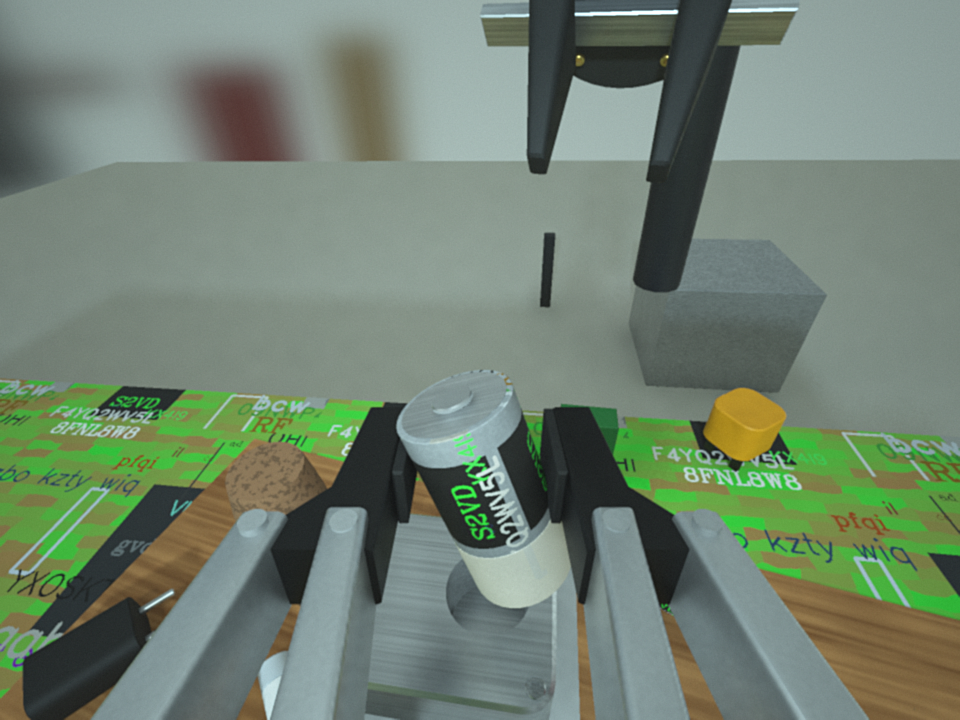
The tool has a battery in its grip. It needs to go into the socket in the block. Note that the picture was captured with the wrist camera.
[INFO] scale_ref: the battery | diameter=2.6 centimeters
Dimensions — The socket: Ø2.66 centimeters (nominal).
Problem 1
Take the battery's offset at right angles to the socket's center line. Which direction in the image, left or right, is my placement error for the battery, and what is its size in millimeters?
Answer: Right, 9.6 mm

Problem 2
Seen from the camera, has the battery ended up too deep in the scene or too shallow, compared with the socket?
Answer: Too shallow

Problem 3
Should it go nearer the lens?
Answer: No

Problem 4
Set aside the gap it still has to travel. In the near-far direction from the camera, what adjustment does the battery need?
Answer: Move it farther from the camera.

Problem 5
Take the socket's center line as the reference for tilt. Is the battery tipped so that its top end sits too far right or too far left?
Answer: left

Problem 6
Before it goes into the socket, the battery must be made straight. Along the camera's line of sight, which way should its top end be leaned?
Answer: Toward the camera
